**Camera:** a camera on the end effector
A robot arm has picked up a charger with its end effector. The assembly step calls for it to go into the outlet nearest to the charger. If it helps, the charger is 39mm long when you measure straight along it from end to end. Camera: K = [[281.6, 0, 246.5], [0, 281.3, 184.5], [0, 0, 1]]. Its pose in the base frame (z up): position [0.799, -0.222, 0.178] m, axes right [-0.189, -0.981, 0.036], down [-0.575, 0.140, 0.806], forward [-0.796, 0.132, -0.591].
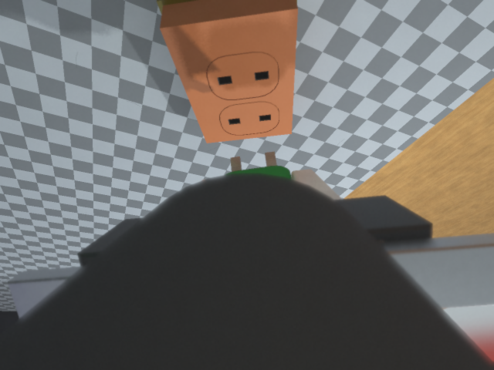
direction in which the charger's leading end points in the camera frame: [-0.10, -0.89, 0.43]
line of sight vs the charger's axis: 58.5°
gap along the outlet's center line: 33.9 mm
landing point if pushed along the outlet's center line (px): [249, 114]
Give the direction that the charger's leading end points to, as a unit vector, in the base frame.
[0.19, 0.03, -0.98]
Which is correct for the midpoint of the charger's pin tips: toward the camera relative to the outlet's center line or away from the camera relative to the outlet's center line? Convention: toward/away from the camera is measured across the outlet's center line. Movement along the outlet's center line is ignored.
toward
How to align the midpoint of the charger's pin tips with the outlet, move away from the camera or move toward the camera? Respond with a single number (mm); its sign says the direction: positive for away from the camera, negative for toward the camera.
5.2
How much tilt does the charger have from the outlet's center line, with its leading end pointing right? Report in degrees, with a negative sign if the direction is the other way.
-2.5
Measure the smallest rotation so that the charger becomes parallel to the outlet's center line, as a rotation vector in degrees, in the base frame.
[-2, 2, 0]
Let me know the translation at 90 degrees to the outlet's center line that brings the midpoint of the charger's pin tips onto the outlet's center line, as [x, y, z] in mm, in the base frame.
[-5.1, 0.8, -0.8]
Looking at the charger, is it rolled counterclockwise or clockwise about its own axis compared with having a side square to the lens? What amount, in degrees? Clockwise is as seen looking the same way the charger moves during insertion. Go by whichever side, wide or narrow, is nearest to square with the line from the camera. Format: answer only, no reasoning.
counterclockwise, 1.4°
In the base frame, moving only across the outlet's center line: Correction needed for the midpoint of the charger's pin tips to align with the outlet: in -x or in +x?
-x
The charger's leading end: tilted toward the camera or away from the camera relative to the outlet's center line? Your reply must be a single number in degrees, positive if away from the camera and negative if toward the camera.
-1.4
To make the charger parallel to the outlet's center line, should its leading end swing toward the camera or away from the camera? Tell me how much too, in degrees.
away, 1.4°
